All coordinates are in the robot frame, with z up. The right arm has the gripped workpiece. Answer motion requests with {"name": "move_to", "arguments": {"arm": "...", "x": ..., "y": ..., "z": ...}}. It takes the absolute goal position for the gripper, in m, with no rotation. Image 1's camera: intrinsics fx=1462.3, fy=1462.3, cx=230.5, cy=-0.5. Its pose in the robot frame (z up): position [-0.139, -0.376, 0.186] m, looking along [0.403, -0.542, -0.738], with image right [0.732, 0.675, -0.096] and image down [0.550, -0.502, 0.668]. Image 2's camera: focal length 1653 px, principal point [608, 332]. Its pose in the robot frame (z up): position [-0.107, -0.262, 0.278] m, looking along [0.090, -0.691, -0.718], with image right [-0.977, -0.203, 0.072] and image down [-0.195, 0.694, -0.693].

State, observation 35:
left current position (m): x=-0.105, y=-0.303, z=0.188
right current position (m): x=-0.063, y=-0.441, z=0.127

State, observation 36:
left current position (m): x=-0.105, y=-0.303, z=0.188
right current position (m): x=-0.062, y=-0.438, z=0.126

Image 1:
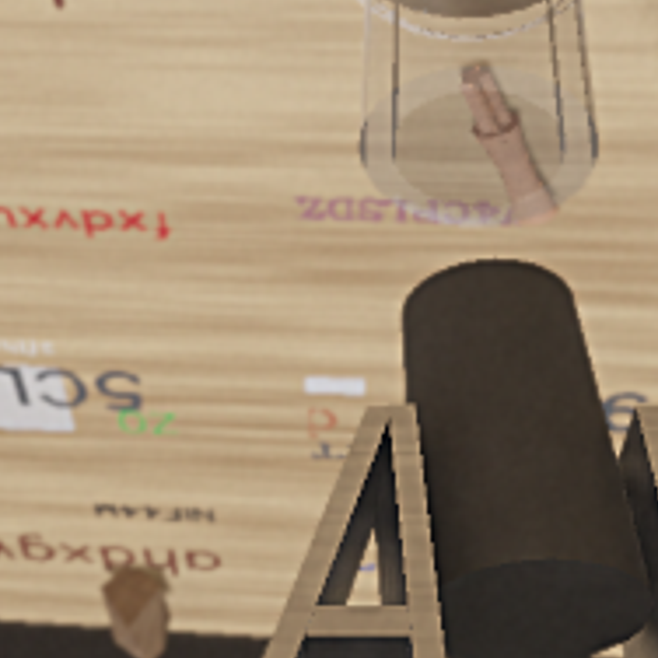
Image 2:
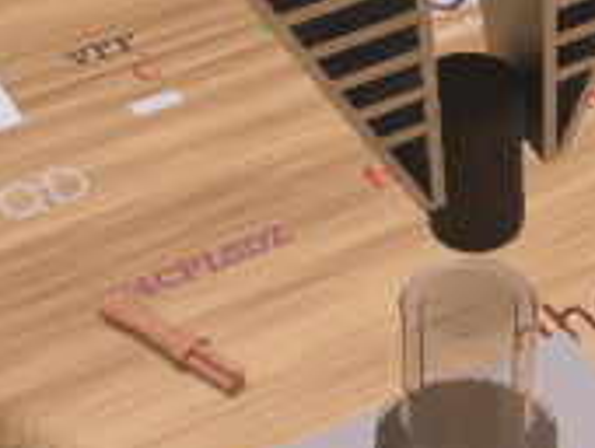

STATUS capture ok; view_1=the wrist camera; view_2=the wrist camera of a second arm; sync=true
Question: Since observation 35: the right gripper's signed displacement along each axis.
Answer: x=0.001, y=0.003, z=-0.001
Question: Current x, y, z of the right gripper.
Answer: x=-0.062, y=-0.438, z=0.126
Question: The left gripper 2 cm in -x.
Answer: {"name": "move_to", "arguments": {"arm": "left", "x": -0.125, "y": -0.303, "z": 0.188}}
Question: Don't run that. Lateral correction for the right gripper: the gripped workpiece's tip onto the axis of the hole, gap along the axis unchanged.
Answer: {"name": "move_to", "arguments": {"arm": "right", "x": -0.061, "y": -0.440, "z": 0.126}}
